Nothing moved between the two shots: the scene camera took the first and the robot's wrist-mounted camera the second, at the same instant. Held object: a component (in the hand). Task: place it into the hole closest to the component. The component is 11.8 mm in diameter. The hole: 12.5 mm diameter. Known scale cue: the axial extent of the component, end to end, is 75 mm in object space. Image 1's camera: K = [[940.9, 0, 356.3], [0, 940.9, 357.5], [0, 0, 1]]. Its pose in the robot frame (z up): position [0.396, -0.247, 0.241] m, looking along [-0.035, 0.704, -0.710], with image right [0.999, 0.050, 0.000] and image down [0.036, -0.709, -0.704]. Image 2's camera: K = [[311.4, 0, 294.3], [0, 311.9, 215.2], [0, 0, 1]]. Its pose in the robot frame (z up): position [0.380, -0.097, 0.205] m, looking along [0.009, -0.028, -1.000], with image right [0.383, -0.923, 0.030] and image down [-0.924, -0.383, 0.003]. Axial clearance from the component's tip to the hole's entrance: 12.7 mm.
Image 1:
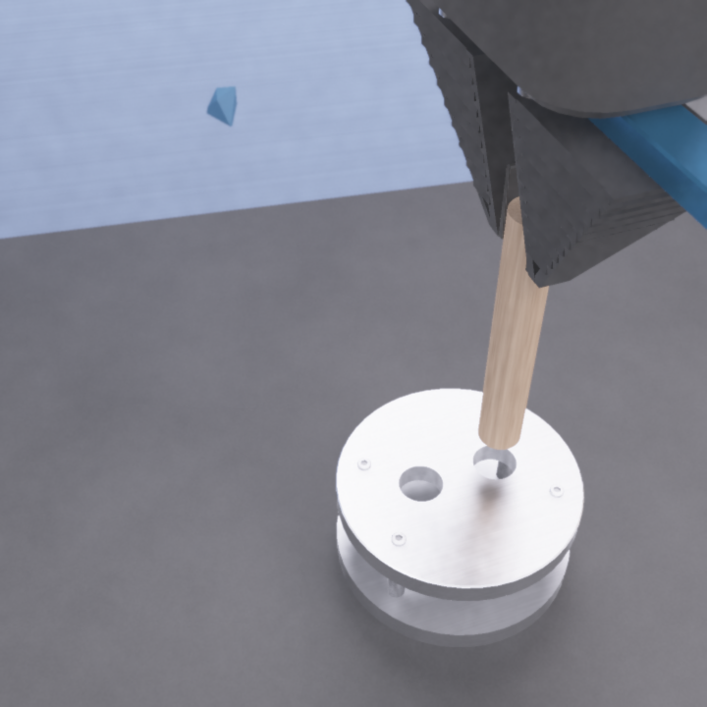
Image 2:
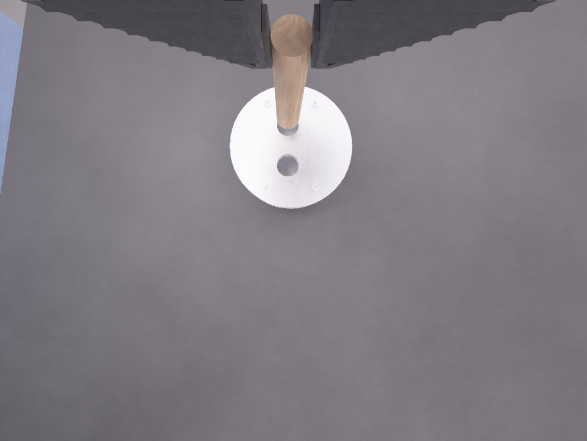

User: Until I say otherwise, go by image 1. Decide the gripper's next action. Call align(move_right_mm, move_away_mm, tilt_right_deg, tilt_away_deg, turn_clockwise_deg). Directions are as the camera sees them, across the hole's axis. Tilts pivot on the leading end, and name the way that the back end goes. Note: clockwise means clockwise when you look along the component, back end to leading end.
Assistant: align(0.1, 0.1, 0, 1, 0)
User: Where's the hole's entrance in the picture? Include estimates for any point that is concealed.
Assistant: (494, 461)
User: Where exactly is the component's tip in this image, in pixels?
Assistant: (499, 432)
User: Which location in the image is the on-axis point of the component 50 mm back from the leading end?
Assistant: (521, 296)
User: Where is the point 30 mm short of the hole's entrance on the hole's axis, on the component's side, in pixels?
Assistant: (506, 389)
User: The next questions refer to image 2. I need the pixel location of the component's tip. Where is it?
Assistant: (287, 117)
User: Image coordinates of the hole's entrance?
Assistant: (287, 124)
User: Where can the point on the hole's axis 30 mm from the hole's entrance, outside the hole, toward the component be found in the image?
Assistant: (288, 105)
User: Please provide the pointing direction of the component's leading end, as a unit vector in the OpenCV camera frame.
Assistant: [-0.04, -0.01, 1.00]
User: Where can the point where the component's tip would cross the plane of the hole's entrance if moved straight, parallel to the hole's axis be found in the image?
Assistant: (287, 124)
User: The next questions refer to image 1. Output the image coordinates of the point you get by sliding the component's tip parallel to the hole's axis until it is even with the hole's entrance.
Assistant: (494, 462)
